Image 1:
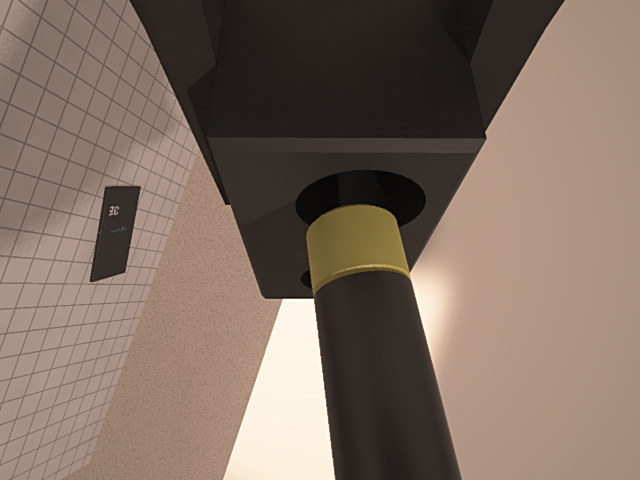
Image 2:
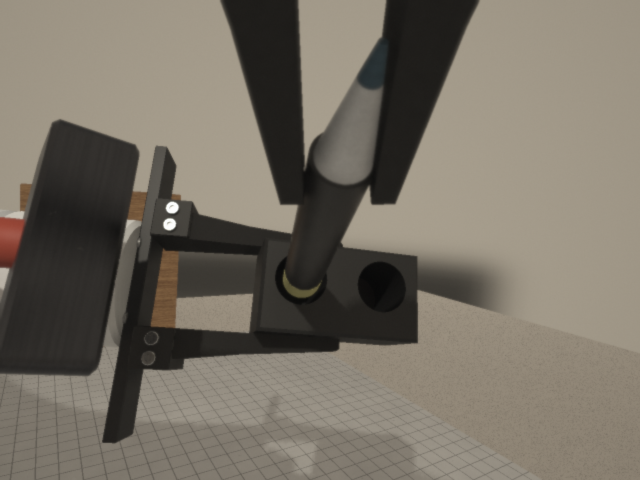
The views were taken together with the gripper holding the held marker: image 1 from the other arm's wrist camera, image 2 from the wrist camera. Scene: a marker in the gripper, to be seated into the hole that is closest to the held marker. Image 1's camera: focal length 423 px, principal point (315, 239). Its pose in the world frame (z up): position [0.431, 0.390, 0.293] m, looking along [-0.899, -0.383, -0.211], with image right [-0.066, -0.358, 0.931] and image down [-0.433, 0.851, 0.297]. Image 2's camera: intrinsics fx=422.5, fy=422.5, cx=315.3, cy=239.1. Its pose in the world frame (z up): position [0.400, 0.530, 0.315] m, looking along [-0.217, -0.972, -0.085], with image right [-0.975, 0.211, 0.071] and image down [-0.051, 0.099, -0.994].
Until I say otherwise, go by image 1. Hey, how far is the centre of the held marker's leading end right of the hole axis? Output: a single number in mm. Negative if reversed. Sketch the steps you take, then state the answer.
Leading end at (350, 227), hole at (359, 207)
Gap along the axis ≈ 4.5 mm
Pushed straight in, it lands at (349, 204)
Its miss has a component of 9.8 px left
Scale that way ≈ 5.68 px/mm
Offset = 9.8 / 5.68 = 1.7 mm
Answer: -1.7

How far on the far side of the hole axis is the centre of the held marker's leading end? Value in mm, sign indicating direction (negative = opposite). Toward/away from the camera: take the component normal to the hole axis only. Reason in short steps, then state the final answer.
Image 1: leading end at (350, 227), hole at (359, 207)
Image 2: leading end at (301, 280), hole at (301, 278)
Let g be the gap along the axis, d the offset away from image 1's camera, and s the offset to the right in image 1
s ≈ -1.7 mm
In image 1 it looks 3.4 mm out along the axis: 0.87 g + 0.5 d + 0.01 s = 3.4
In image 2 it looks 0.6 mm across the axis (down is positive): 0.66 d - 0.75 s = 0.6
Solving: g = 4.5 mm, d = -1.0 mm
Answer: -1.0

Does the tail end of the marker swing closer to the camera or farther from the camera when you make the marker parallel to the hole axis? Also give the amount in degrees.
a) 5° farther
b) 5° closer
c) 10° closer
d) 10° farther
a

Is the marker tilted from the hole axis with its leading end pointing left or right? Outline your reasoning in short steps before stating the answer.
Leading end at (350, 227)
30 mm back along its center line: (384, 413)
If it were straight, that would be at (358, 417)
The difference has a component of 26.6 px right
At about 7.32 px/mm, that's 26.6 / 7.32 = 3.6 mm
Its tail end leans asin(3.6 / 30) = 7° that way, so its leading end points left
Answer: left
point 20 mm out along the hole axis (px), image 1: (365, 317)
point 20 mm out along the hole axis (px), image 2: (311, 268)
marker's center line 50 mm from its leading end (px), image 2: (317, 233)
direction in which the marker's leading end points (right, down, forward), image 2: [-0.13, 0.38, 0.92]
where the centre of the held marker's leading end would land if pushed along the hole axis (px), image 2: (299, 282)
